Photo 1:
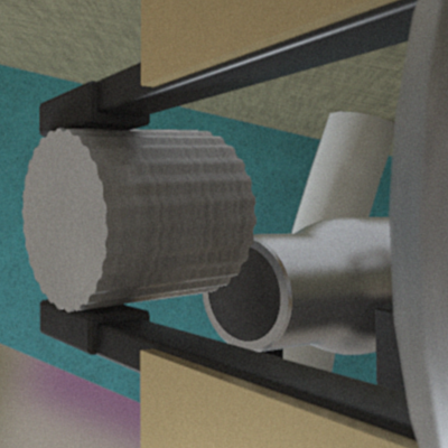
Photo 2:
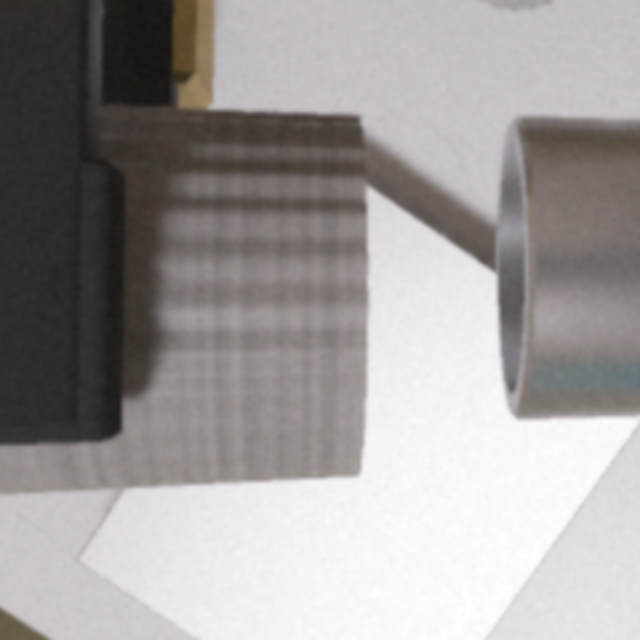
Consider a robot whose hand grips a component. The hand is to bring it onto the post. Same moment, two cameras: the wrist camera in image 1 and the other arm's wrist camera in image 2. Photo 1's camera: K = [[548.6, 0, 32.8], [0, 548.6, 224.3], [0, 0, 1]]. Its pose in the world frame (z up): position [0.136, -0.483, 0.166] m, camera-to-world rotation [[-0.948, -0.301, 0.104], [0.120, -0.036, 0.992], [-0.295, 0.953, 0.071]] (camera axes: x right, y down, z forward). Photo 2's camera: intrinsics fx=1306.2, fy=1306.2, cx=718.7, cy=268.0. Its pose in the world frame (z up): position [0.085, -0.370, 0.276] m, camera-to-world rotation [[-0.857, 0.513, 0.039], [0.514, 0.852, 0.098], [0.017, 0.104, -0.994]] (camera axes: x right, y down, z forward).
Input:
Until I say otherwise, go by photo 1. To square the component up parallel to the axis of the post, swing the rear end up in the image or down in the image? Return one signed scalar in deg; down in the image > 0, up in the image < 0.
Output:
-3
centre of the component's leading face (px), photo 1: (193, 212)
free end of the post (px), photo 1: (241, 292)
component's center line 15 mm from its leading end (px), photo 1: (129, 216)
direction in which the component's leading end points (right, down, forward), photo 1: [0.91, -0.06, 0.41]
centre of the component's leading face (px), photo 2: (358, 295)
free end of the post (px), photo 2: (510, 268)
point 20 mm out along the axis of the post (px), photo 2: (237, 268)
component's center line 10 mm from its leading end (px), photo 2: (236, 296)
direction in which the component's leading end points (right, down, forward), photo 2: [0.95, 0.00, 0.31]
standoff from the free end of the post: 11.4 mm
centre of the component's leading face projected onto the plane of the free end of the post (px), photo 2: (490, 294)
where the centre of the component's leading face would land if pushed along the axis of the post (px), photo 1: (237, 212)
